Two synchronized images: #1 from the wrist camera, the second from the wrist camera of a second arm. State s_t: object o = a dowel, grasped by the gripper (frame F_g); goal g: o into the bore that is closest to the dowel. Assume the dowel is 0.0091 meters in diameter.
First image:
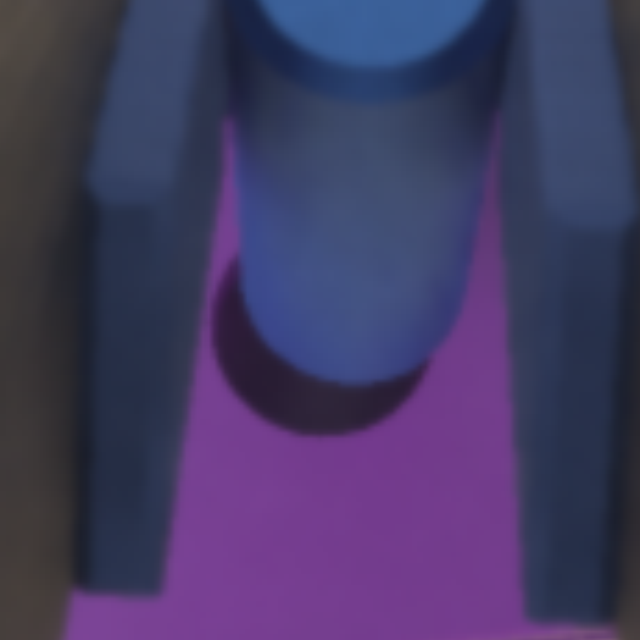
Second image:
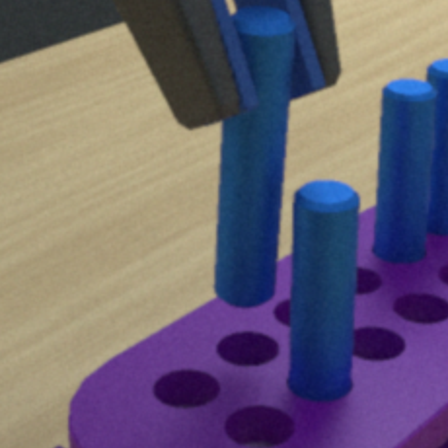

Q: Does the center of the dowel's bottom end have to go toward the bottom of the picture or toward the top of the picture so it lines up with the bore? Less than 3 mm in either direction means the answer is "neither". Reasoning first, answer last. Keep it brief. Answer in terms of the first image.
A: Tip at (354, 278), bore at (322, 325)
Gap along the axis ≈ 10.3 mm
Pushed straight in, it lands at (352, 312)
Its miss has a component of 12.1 px toward the top of the picture
Scale that way ≈ 22.89 px/mm
Offset = 12.1 / 22.89 = 0.5 mm
Final answer: neither
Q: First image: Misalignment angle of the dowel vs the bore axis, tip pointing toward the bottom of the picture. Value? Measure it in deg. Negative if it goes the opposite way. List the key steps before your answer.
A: Tip at (354, 278)
30 mm back along its center line: (364, 75)
If it were straight, that would be at (359, 144)
The difference has a component of 70.1 px toward the top of the picture
At about 29.42 px/mm, that's 70.1 / 29.42 = 2.4 mm
Its top leans asin(2.4 / 30) = 5° that way, so its tip points toward the bottom of the picture
Final answer: 5
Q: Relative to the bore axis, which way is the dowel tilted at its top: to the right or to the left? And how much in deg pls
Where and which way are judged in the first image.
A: 0 deg
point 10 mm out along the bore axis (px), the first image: (322, 292)
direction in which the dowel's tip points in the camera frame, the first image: [0.10, 0.33, 0.94]
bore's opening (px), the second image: (247, 348)
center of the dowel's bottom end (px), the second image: (244, 294)
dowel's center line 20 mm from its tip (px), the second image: (251, 174)
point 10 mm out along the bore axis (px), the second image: (248, 291)
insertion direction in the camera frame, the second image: [-0.01, 0.91, 0.41]
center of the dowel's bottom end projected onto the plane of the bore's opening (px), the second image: (243, 353)
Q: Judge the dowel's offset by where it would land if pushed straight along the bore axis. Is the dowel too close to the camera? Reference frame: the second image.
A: Yes.
